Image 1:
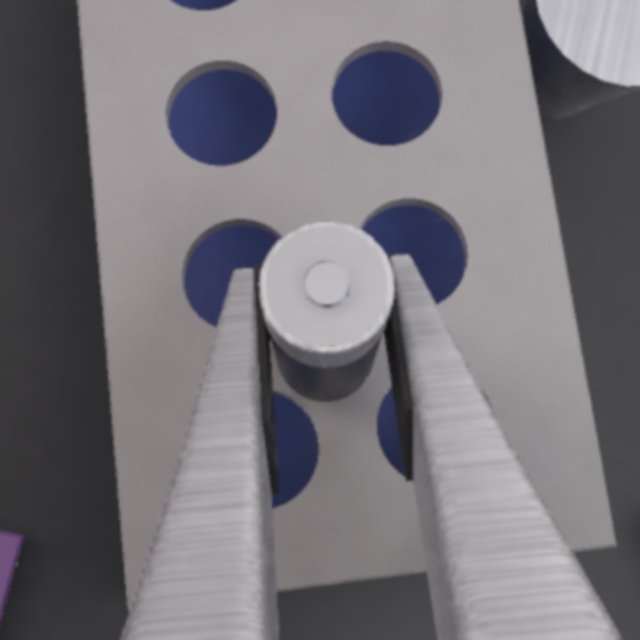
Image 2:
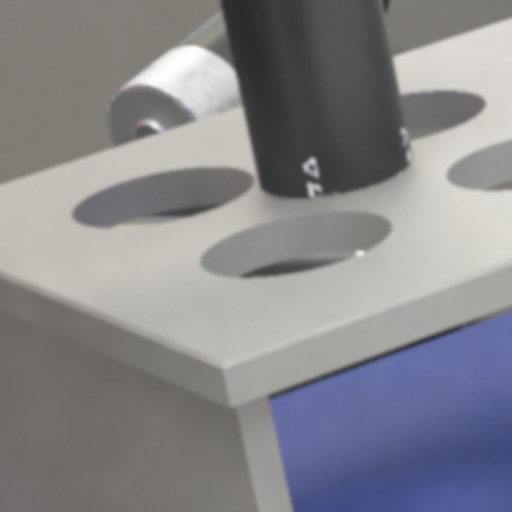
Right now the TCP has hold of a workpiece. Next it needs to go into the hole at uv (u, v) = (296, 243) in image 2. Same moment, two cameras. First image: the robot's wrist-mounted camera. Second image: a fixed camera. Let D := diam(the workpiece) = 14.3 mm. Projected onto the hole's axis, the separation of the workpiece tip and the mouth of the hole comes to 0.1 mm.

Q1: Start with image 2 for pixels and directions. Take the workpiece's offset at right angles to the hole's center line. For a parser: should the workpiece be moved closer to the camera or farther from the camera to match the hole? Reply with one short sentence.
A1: It should be moved closer to the camera.

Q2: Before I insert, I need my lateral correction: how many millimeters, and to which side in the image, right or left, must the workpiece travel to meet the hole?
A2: 4.8 mm, left

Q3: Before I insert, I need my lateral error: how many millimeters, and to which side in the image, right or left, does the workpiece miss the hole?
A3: 4.8 mm, right

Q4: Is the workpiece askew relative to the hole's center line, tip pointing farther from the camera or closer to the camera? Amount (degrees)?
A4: 0°

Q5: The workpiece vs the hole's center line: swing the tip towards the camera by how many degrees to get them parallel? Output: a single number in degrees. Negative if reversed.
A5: 0
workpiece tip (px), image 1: [325, 352]
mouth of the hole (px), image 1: [436, 425]
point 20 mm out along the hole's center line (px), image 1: [450, 412]
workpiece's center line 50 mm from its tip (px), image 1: [326, 285]
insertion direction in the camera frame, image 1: [-0.01, 0.25, 0.97]
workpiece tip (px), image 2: [337, 175]
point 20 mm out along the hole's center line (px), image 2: [249, 24]
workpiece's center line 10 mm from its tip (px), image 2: [315, 70]
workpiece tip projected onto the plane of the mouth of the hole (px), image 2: [337, 176]
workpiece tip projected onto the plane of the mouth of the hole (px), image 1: [325, 352]
